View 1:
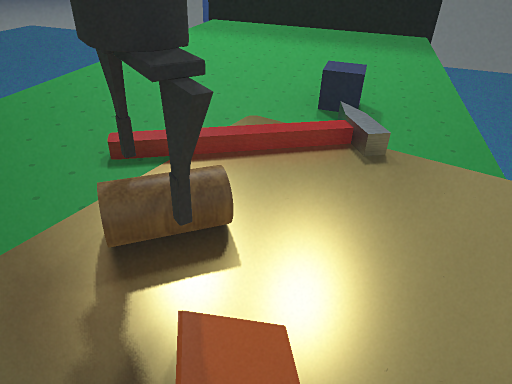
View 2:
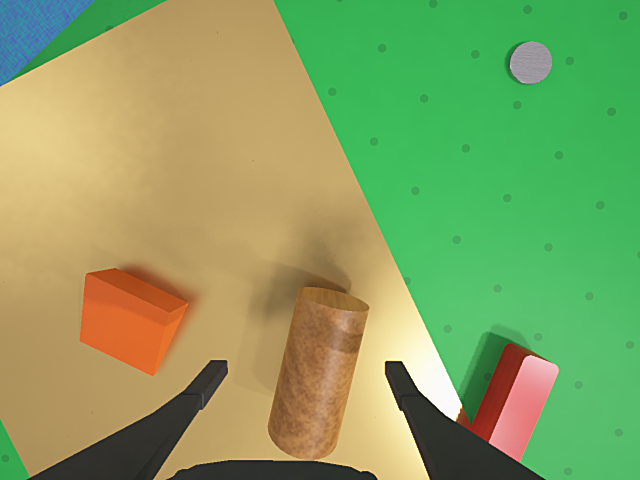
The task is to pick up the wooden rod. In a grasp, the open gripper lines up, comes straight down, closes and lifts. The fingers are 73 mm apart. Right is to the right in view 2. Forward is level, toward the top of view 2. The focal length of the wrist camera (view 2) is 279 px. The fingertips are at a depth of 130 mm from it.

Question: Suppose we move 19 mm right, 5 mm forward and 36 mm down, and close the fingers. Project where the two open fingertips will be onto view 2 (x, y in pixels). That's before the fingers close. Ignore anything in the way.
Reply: (280, 329) and (404, 329)

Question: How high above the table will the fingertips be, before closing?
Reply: 5 mm

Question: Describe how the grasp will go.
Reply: It's held firmly, and lifts cleanly.

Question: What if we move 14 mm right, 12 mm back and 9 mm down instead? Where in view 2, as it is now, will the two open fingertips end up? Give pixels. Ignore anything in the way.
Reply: (261, 381) and (408, 381)

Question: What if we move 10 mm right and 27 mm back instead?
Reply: (249, 424) and (405, 425)
